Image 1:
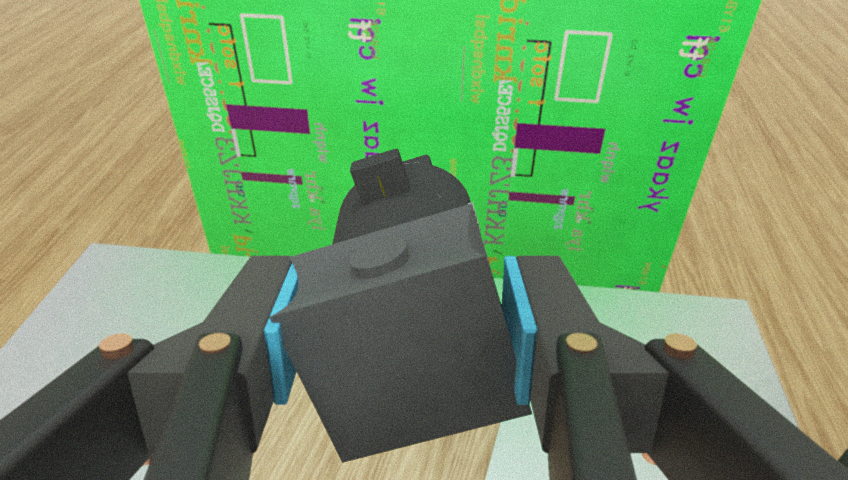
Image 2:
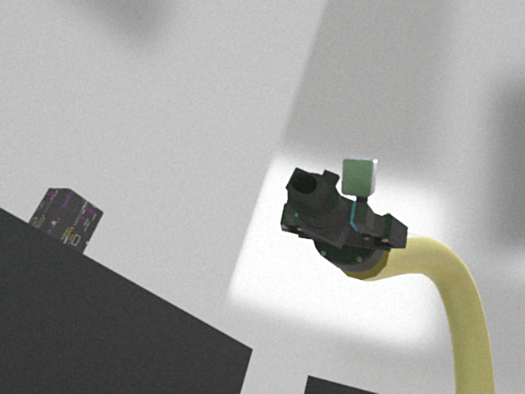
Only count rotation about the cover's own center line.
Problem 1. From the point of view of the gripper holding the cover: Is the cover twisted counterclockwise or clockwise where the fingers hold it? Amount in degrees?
counterclockwise, 17°
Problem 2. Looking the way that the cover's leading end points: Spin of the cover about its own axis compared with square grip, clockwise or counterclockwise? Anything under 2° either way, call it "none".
counterclockwise
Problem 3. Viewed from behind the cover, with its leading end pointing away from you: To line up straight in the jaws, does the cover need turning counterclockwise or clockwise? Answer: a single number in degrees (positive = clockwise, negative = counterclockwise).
17
